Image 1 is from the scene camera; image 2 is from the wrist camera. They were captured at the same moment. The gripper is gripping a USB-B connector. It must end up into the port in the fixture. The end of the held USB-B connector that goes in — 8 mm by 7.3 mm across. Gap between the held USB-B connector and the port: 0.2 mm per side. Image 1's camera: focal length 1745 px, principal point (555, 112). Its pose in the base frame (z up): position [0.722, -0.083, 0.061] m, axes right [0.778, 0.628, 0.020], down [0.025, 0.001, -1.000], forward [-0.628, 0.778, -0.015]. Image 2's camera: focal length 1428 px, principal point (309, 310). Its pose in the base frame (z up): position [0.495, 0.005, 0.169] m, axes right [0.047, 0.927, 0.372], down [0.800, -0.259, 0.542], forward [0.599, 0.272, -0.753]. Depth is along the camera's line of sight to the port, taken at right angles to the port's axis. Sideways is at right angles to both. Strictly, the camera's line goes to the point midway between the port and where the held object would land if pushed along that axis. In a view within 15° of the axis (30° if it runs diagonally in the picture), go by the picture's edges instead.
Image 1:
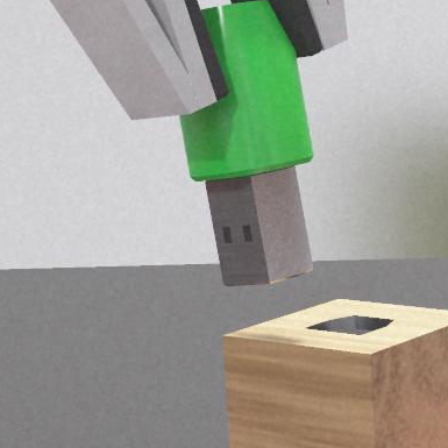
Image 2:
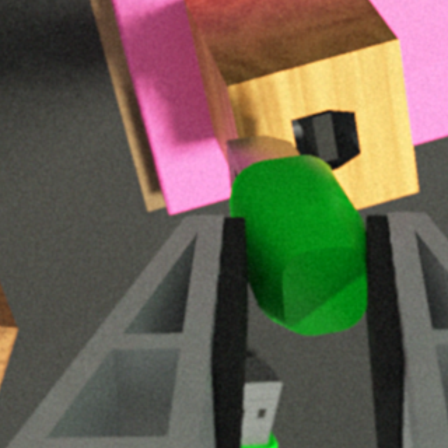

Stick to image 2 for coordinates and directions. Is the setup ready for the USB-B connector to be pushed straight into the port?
Not yet. Swing the USB-B connector's back end 8° farther from the camera, pivoting on its tip. Turn it 8° counterclockwise, as seen from its back end. Shift the USB-B connector 8.2 mm right and 5.6 mm farther from the camera. Then push it straight in.
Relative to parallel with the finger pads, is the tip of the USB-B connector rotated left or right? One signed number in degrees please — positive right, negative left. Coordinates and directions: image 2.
-13
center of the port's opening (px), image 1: (353, 324)
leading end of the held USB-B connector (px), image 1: (272, 278)
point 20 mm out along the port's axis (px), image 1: (344, 150)
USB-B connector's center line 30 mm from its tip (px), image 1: (223, 9)
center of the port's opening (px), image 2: (327, 141)
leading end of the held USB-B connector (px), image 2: (260, 168)
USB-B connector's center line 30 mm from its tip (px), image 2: (324, 290)
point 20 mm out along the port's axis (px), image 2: (379, 232)
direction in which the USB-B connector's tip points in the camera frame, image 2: [-0.23, -0.46, 0.86]
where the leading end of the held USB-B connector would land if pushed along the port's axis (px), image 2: (246, 138)
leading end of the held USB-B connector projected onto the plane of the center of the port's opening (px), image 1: (276, 339)
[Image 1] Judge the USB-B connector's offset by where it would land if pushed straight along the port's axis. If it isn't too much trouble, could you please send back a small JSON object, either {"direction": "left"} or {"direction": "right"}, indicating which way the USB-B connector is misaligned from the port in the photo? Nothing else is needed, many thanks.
{"direction": "left"}
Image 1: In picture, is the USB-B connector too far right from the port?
No
